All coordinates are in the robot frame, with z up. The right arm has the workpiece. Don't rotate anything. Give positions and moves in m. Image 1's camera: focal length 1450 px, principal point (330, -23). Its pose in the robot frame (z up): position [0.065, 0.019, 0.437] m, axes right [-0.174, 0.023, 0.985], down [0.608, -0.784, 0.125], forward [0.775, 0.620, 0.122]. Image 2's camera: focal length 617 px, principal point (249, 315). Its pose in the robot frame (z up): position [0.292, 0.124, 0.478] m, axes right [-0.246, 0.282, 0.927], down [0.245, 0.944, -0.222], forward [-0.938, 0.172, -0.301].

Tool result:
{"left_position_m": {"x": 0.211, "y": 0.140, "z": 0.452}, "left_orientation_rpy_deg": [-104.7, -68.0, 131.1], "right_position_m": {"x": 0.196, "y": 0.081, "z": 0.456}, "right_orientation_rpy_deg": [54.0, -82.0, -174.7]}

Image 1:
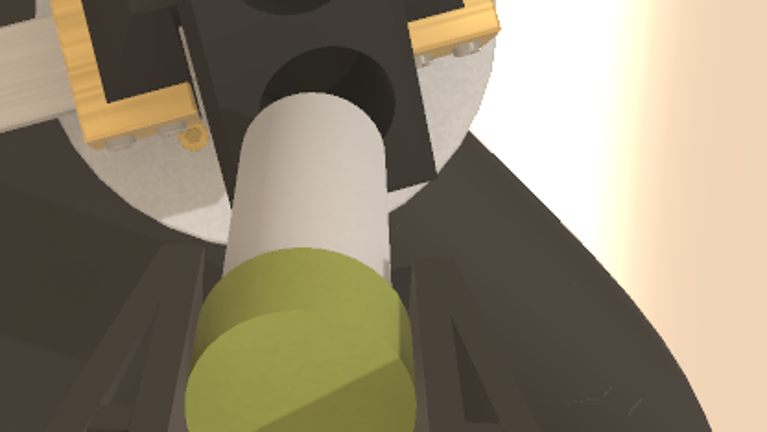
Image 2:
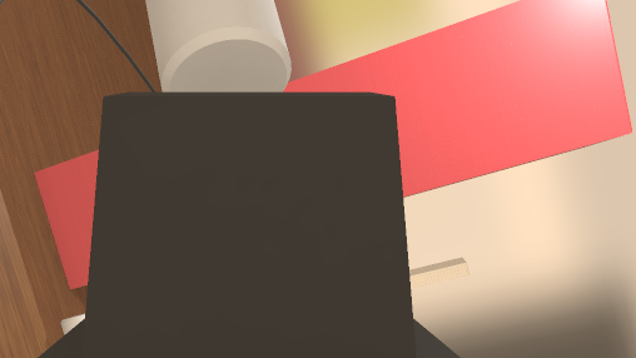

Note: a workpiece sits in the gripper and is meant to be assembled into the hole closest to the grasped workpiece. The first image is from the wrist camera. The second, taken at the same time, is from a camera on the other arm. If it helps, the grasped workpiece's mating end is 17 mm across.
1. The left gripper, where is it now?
{"x": 0.211, "y": 0.140, "z": 0.452}

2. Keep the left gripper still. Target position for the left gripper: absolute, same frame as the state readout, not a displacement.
{"x": 0.211, "y": 0.140, "z": 0.452}

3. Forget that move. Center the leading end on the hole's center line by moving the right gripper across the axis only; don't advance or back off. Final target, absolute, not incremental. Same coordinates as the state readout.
{"x": 0.197, "y": 0.081, "z": 0.460}
